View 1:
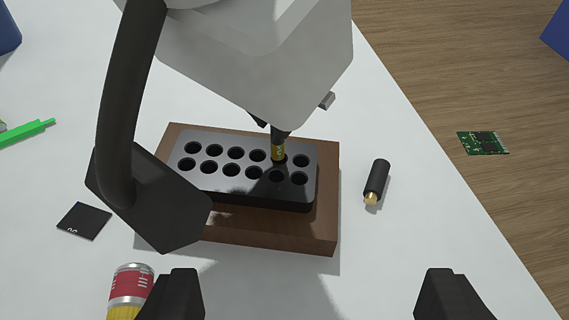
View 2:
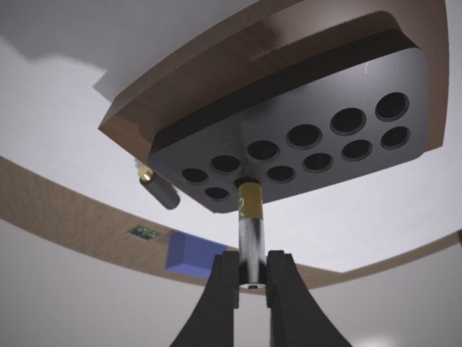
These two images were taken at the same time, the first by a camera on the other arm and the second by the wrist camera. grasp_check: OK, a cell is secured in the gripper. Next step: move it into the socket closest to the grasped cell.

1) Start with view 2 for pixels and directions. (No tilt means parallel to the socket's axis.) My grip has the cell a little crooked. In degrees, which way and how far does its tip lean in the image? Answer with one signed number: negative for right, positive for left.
2°
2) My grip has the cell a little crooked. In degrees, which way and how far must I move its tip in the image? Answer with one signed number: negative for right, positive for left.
-2°
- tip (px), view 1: (277, 155)
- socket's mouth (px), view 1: (279, 158)
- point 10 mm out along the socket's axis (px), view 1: (279, 149)
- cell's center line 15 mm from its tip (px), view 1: (277, 142)
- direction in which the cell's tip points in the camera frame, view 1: [-0.01, 0.67, 0.74]
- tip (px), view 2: (249, 188)
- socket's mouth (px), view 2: (246, 185)
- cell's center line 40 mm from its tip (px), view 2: (252, 276)
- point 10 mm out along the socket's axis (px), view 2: (246, 205)
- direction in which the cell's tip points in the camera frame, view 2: [0.00, -0.80, 0.59]
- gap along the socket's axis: 1.3 mm
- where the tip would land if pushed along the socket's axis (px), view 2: (249, 185)
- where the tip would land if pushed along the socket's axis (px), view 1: (277, 157)
